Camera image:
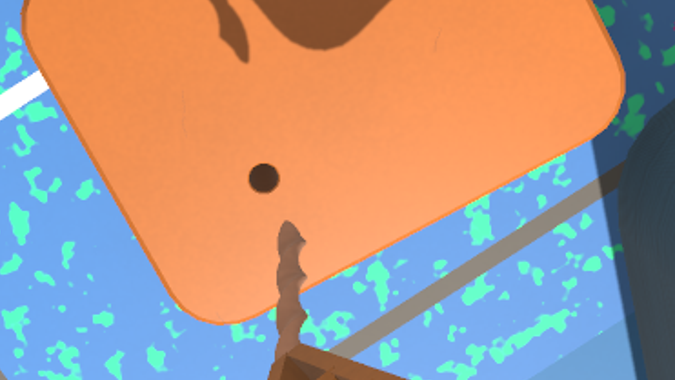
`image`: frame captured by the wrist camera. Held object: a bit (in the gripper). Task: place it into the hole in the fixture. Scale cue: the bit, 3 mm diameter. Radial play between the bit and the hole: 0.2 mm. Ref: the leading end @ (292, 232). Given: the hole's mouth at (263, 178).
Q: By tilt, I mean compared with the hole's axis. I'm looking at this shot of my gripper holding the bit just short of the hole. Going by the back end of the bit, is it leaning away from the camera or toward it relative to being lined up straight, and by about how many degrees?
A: Away from the camera, 5°
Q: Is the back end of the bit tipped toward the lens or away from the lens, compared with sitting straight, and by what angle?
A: Away from the lens, 5°
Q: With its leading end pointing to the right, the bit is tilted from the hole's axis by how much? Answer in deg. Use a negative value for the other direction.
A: 5
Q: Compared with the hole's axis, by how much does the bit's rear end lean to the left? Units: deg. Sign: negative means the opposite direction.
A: 5
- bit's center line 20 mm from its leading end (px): (291, 328)
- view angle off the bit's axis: 25 degrees
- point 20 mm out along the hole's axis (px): (272, 236)
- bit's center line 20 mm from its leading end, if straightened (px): (306, 307)
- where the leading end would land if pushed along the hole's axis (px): (281, 178)
